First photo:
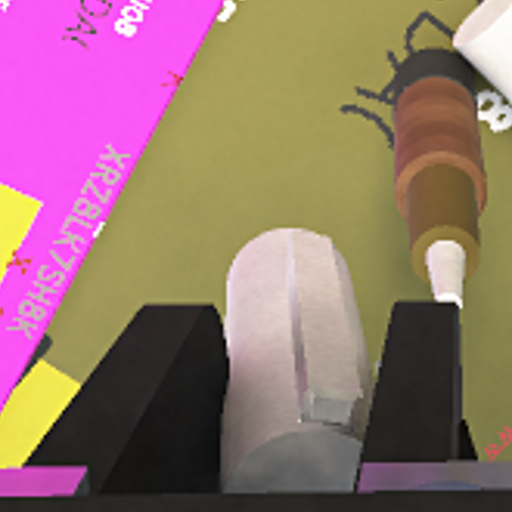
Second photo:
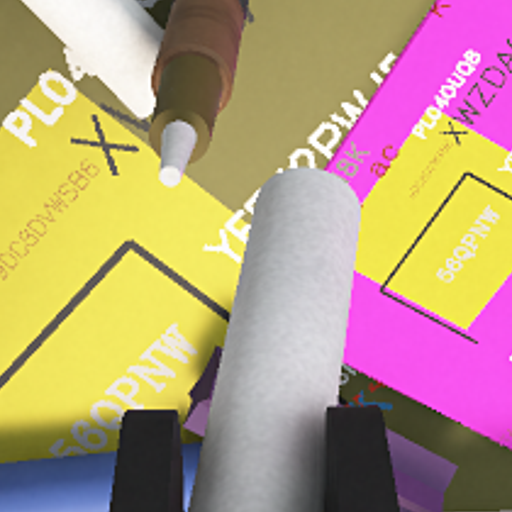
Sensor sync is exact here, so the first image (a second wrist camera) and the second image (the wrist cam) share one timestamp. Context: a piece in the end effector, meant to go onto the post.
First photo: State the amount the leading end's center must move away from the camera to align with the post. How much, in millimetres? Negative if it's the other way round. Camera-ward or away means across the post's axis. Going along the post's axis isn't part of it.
2.2
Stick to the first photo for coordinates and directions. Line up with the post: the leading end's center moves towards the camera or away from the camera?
Away
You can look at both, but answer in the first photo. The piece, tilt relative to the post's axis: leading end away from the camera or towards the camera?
Away
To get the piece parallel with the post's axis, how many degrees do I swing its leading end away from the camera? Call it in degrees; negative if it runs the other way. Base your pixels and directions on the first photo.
-11
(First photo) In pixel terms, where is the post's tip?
(448, 303)
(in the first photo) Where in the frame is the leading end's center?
(289, 286)
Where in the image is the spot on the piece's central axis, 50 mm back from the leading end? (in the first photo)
(307, 484)
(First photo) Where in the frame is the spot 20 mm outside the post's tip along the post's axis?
(456, 409)
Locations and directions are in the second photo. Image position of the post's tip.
(170, 176)
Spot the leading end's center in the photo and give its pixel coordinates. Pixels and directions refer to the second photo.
(308, 209)
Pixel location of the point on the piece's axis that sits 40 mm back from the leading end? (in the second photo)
(260, 487)
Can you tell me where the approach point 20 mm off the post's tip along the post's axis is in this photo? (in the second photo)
(148, 266)
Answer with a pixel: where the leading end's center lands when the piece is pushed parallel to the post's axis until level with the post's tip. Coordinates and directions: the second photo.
(308, 204)
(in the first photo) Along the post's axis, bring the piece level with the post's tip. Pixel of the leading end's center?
(289, 280)
